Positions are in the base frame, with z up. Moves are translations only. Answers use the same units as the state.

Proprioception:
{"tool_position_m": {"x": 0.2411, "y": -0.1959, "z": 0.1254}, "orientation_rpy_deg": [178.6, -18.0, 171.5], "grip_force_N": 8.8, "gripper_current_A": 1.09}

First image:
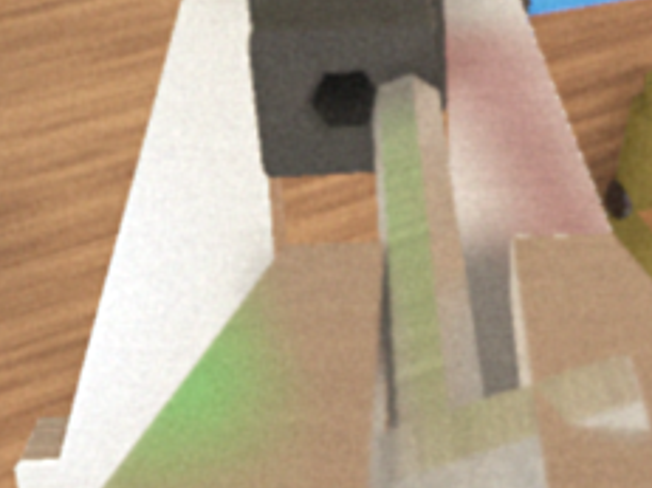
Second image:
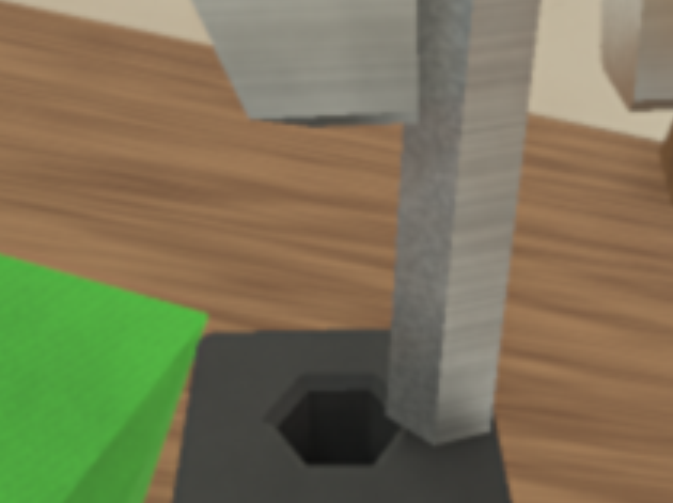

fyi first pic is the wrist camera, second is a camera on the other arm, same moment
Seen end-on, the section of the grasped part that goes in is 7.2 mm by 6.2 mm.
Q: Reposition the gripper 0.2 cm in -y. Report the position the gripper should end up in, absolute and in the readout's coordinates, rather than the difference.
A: {"x": 0.2411, "y": -0.1979, "z": 0.1254}
